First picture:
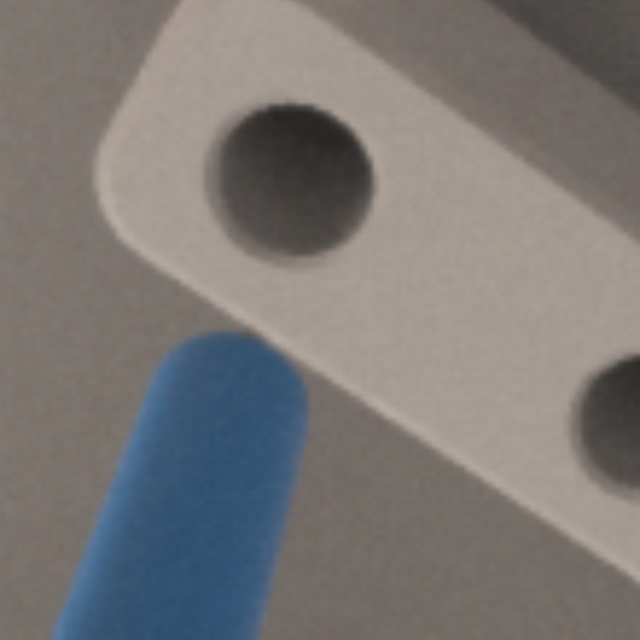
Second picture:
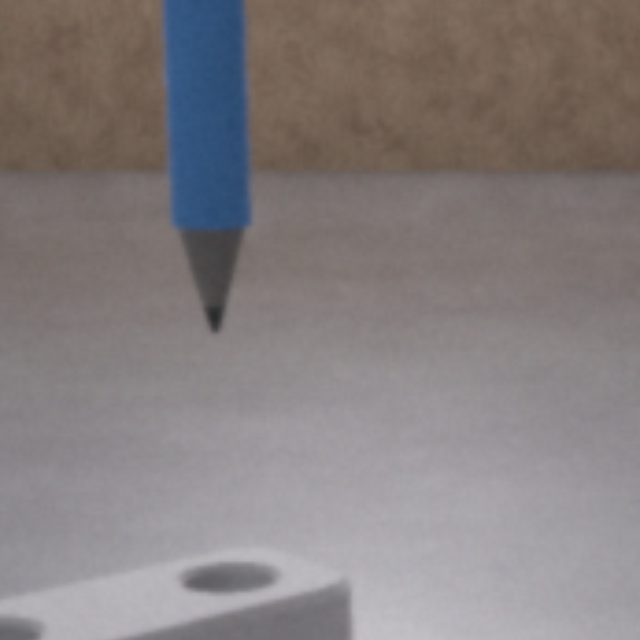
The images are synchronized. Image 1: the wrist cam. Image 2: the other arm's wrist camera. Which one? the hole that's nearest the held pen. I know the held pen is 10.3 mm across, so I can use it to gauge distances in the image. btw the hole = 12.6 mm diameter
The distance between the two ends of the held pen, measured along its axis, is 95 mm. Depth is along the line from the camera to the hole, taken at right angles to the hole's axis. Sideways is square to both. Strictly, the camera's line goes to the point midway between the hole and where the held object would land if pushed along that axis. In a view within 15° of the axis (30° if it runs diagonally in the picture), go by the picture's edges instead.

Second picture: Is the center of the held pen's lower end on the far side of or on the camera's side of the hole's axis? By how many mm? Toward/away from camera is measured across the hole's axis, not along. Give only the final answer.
0 mm
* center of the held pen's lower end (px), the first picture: [252, 335]
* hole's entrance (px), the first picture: [295, 183]
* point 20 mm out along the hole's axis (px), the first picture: [271, 260]
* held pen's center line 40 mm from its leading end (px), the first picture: [179, 569]
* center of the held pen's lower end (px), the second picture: [215, 331]
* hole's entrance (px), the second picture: [229, 577]
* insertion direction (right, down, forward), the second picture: [-0.02, 0.97, 0.24]
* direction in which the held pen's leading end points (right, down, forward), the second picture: [-0.02, 0.97, 0.24]
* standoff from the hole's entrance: 34 mm
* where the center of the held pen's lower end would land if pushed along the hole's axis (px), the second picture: [223, 576]
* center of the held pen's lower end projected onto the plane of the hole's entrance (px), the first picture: [295, 193]
